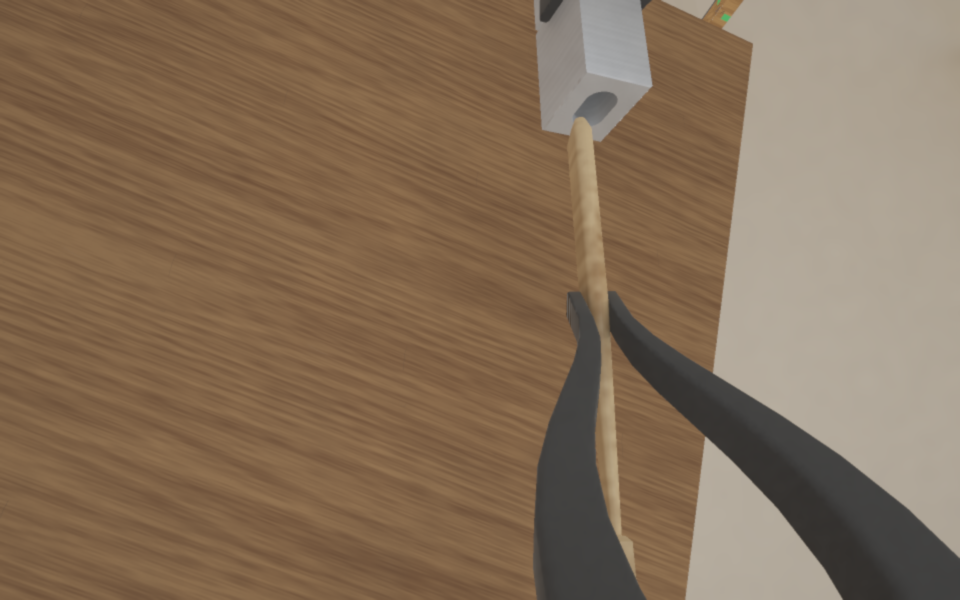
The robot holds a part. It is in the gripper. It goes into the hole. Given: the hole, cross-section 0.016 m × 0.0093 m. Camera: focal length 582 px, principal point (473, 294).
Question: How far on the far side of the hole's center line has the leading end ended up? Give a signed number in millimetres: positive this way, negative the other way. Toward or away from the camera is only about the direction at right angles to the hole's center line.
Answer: -6
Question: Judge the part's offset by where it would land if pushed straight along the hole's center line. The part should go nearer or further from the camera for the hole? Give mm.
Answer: Further, 6 mm.
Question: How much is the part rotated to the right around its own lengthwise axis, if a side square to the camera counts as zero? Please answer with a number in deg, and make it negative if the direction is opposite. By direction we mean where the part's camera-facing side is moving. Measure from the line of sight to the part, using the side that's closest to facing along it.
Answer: 17
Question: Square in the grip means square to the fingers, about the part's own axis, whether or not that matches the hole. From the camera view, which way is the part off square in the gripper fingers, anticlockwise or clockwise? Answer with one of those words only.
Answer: clockwise
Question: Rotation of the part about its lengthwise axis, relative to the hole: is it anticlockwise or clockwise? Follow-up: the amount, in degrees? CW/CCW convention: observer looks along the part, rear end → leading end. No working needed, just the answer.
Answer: 15 degrees anticlockwise
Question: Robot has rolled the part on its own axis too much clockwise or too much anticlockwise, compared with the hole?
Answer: anticlockwise
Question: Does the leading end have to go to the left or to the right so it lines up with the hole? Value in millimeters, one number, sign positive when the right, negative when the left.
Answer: 5
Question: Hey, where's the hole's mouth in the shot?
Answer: (594, 110)
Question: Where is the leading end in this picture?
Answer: (578, 125)
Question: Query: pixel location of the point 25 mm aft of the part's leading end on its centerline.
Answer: (585, 207)
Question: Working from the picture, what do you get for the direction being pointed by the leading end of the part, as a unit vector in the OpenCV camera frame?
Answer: [-0.01, -0.94, 0.34]
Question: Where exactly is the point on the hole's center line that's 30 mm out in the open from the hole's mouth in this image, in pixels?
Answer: (603, 204)
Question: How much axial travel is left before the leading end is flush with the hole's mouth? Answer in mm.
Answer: 8 mm
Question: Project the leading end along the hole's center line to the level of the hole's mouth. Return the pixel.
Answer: (575, 98)
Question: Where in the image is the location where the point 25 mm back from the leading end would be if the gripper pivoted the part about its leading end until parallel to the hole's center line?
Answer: (585, 207)
